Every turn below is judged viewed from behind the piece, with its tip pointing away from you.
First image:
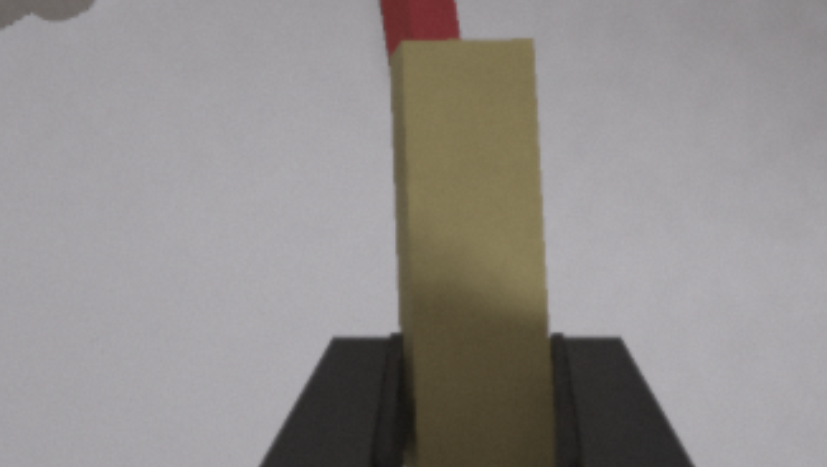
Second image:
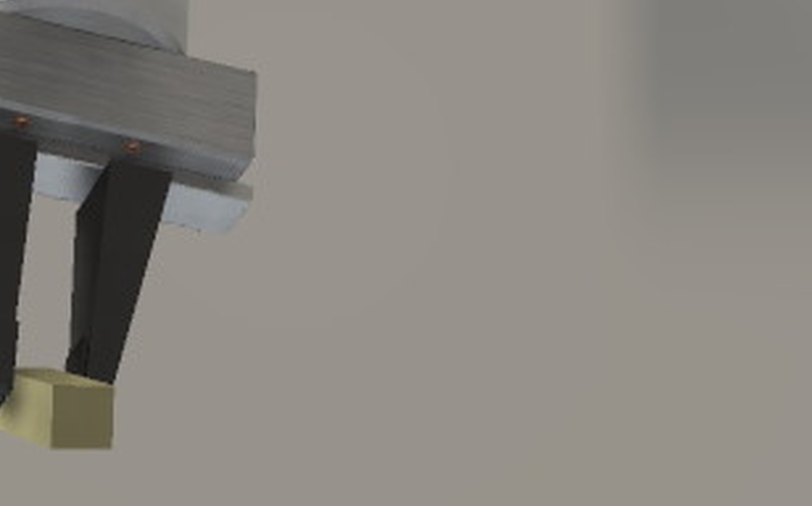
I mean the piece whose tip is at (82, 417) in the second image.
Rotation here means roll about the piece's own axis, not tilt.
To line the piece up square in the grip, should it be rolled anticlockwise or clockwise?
Anticlockwise
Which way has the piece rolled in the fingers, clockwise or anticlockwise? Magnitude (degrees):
10° clockwise
